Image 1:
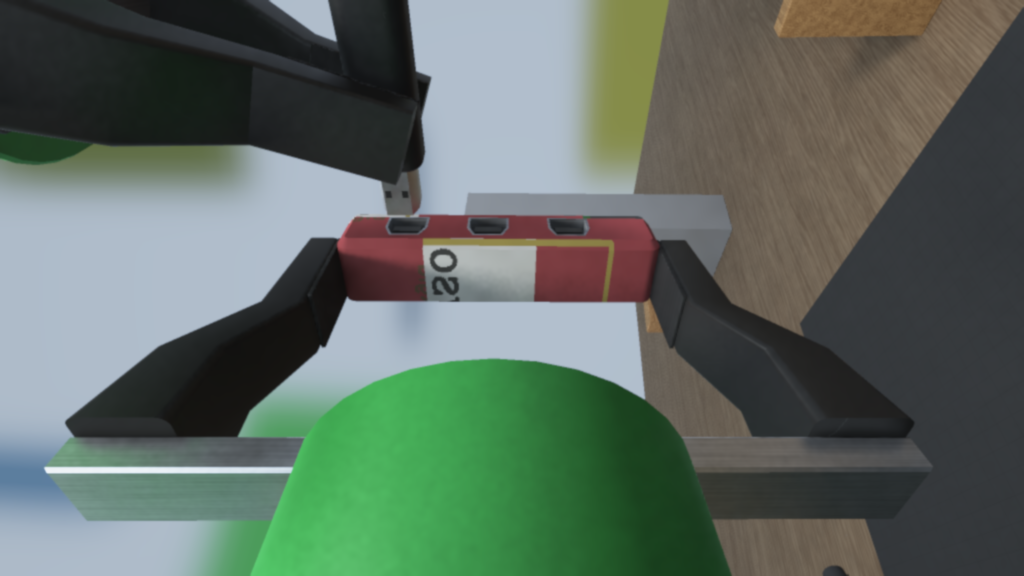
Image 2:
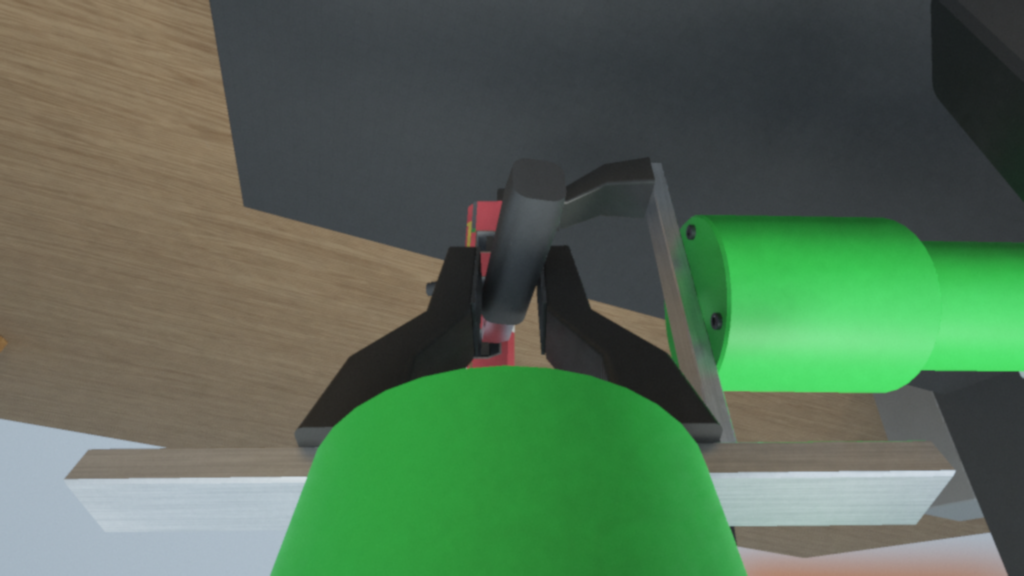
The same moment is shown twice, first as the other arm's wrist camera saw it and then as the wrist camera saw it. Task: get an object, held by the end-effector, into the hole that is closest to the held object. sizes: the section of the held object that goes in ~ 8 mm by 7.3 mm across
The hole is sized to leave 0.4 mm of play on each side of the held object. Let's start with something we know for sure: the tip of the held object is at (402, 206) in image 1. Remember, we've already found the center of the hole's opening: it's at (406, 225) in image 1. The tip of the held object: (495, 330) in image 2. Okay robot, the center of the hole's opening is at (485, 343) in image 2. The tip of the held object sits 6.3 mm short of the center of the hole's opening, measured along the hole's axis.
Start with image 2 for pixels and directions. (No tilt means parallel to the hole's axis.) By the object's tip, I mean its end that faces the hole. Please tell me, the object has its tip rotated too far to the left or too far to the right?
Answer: Too far to the left.

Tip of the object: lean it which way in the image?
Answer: Right

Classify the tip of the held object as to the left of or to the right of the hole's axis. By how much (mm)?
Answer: right, 3.1 mm

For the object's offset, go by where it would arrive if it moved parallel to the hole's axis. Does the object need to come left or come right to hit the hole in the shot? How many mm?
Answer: Left, 3.1 mm

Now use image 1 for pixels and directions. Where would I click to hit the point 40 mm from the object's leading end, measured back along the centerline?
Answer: (371, 13)

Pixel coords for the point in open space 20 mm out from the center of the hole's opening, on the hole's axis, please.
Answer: (397, 142)

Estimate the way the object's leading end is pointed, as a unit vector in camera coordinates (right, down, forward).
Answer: [-0.02, 0.72, 0.70]

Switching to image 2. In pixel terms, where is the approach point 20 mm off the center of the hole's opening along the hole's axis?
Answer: (481, 301)

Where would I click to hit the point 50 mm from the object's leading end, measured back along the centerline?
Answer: (535, 192)

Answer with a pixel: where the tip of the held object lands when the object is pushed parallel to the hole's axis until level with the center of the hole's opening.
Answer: (496, 342)

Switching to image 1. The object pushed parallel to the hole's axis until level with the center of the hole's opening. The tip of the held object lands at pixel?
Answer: (405, 231)
